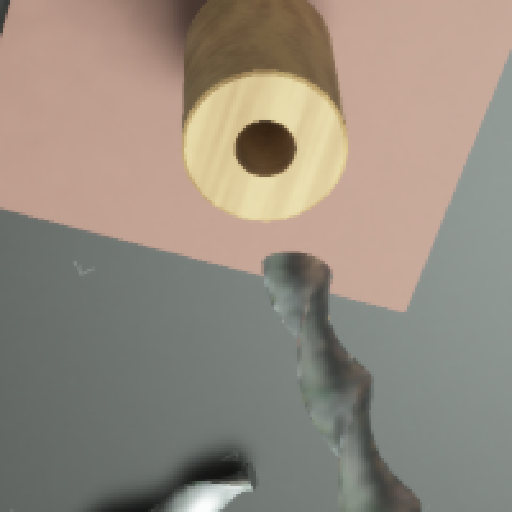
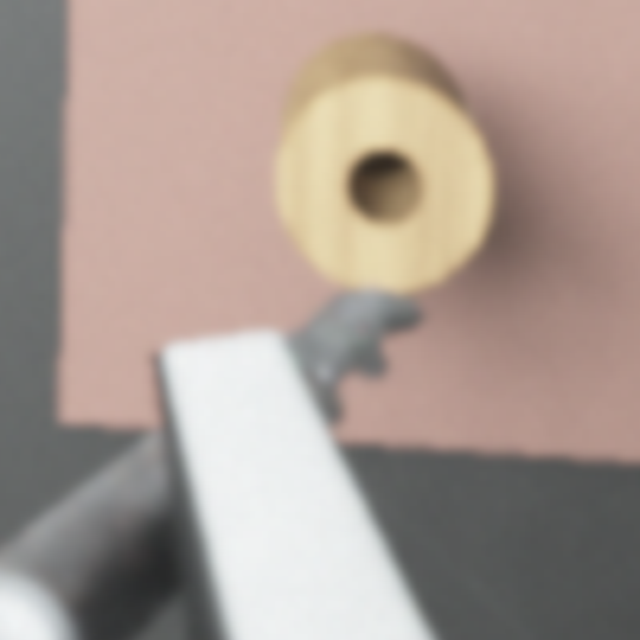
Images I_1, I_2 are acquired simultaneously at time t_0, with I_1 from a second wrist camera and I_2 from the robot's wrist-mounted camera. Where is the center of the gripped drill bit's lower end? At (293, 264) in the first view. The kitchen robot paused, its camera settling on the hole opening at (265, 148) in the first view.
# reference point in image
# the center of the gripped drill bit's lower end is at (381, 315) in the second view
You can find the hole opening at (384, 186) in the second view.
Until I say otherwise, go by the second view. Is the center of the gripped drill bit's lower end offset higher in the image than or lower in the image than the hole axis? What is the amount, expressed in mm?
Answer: 3 mm lower

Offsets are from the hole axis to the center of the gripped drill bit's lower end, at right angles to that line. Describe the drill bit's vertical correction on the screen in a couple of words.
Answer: Move it up

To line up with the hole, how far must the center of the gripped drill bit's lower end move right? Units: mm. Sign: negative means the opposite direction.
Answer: 1

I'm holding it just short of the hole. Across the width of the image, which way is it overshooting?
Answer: To the left.

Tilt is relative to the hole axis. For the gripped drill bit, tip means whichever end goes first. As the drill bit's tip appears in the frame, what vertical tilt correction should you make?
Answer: Tip tilted up

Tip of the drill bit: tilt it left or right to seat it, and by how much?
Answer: Left by 11.4°

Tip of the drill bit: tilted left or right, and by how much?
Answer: Right by 11.4°
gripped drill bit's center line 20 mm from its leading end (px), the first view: (344, 406)
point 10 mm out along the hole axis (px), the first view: (267, 189)
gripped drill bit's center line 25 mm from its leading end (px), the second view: (309, 380)
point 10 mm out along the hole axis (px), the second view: (387, 212)
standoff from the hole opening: 31 mm
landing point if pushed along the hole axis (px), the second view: (371, 220)
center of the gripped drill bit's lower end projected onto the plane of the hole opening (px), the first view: (282, 128)
